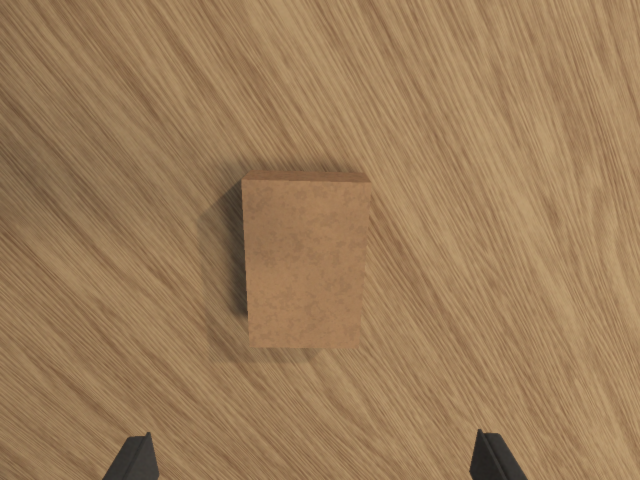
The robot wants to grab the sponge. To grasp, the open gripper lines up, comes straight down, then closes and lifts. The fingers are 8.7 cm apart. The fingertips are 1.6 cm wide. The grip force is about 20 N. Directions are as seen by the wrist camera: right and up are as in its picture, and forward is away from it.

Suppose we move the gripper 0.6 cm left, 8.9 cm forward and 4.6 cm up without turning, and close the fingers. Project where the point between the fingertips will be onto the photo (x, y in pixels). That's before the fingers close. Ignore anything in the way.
[306, 263]

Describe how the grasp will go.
The fingers miss it, and close on air.

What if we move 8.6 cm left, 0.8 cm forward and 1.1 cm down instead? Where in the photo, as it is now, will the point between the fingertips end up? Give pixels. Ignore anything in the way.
[24, 475]

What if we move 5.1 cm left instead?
[129, 451]

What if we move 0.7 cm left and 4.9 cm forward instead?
[299, 381]

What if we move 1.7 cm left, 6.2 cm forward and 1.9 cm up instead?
[278, 327]

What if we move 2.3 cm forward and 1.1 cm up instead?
[316, 380]

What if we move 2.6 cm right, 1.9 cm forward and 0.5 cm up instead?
[396, 403]

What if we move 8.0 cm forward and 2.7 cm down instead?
[317, 412]
